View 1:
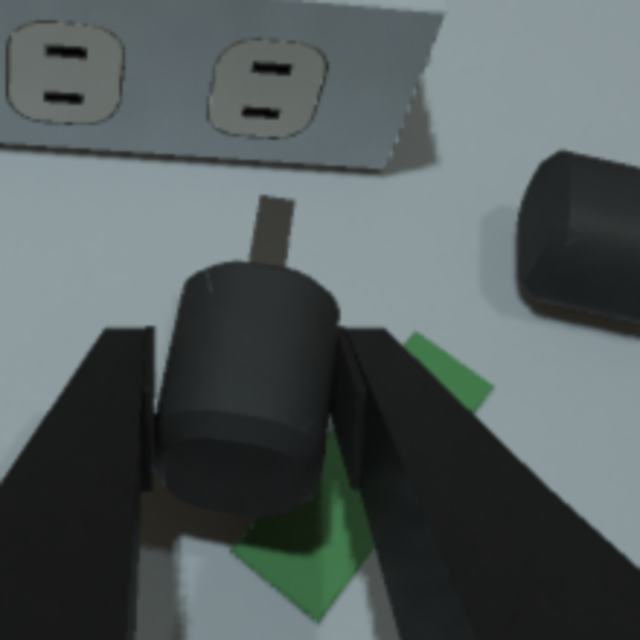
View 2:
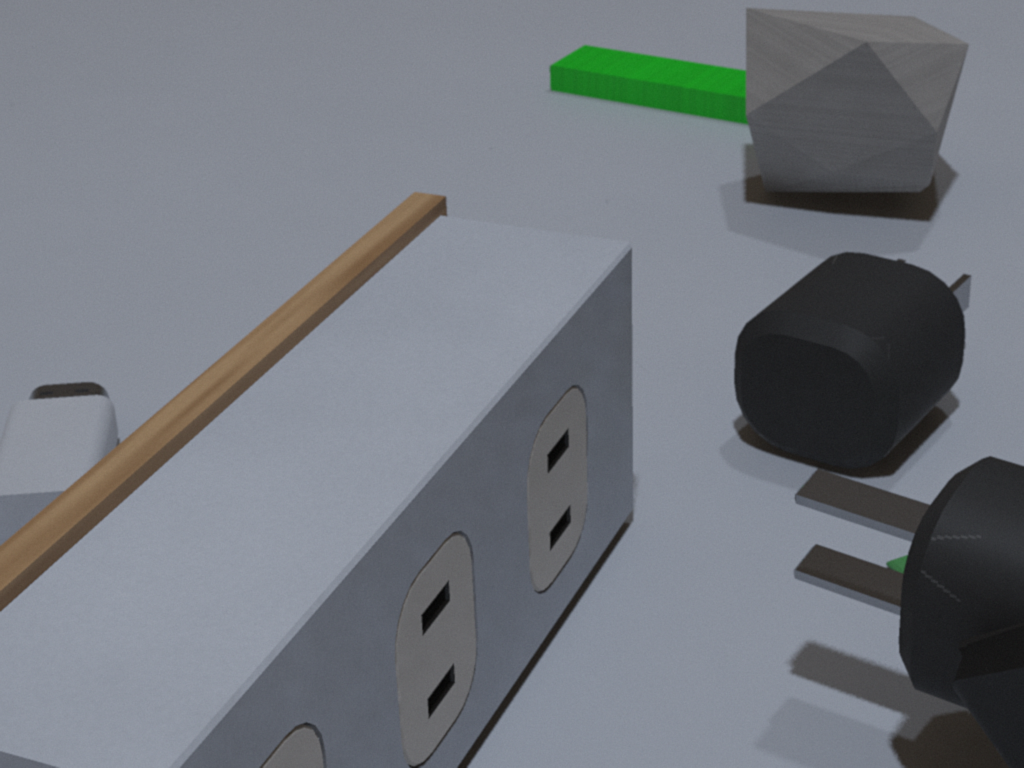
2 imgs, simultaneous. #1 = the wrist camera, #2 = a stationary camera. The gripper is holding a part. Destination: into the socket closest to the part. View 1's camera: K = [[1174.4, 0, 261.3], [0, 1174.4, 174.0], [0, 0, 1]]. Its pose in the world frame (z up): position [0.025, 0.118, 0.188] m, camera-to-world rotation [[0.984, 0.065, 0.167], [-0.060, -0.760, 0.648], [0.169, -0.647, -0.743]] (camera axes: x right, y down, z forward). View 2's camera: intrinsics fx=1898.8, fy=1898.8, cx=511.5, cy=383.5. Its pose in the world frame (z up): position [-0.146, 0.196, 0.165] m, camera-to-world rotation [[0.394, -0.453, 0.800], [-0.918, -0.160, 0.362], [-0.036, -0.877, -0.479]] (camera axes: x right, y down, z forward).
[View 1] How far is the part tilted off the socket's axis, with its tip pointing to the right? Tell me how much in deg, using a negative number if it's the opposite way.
11.1

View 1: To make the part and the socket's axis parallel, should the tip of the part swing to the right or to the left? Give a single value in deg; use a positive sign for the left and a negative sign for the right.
11.1

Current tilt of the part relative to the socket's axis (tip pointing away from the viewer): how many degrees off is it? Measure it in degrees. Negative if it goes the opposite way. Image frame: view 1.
1.1

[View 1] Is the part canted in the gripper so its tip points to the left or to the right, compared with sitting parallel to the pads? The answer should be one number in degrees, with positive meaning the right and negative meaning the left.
10.3

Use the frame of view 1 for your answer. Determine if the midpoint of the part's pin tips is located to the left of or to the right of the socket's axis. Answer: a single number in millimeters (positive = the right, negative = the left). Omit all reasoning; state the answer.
-0.5

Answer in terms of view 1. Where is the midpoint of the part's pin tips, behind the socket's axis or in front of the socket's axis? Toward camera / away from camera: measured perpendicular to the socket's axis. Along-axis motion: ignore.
In front

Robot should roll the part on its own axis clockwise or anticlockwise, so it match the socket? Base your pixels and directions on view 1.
clockwise
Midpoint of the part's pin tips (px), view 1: (274, 220)
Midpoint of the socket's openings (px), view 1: (266, 91)
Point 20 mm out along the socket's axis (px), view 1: (272, 166)
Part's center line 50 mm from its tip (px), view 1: (233, 476)
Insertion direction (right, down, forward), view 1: [-0.06, -0.76, 0.65]
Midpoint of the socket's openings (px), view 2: (559, 489)
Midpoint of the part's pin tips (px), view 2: (803, 523)
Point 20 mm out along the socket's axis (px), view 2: (694, 515)
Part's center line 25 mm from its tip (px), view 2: (982, 583)
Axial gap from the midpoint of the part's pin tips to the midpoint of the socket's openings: 35.6 mm
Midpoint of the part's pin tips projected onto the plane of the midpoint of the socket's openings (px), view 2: (555, 475)
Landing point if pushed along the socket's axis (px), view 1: (262, 80)
